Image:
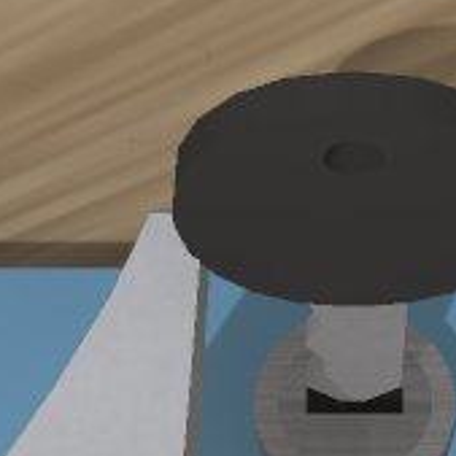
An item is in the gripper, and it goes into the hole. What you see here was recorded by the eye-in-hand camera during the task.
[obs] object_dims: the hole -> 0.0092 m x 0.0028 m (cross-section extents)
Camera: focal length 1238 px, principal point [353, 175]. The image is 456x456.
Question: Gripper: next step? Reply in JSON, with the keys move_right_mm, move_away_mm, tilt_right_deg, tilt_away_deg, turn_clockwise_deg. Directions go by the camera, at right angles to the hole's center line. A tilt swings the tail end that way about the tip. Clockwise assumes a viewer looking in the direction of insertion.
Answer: {"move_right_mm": 0.2, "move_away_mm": 0.0, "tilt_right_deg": 0, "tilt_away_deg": 0, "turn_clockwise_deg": 0}
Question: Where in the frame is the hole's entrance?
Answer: [354, 400]
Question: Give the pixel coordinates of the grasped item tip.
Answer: [353, 389]
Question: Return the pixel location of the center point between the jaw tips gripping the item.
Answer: [353, 223]
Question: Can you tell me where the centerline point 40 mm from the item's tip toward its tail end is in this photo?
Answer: [353, 137]
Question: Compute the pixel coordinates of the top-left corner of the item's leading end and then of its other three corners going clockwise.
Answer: [339, 378], [367, 378], [367, 400], [339, 400]
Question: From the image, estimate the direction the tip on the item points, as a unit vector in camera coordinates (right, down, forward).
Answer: [0.00, 0.56, 0.83]
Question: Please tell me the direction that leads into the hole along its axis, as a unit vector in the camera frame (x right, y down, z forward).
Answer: [0.00, 0.56, 0.83]
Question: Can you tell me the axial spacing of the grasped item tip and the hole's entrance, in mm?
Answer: 2.5 mm
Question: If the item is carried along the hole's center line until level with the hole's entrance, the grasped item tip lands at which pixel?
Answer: [353, 400]
